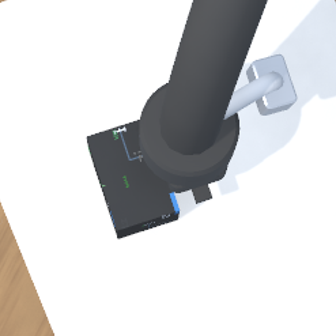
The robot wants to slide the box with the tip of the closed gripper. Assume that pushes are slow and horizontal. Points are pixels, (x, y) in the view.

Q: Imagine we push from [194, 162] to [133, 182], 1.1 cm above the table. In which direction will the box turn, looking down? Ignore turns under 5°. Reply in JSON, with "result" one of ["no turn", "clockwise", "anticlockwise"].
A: {"result": "no turn"}
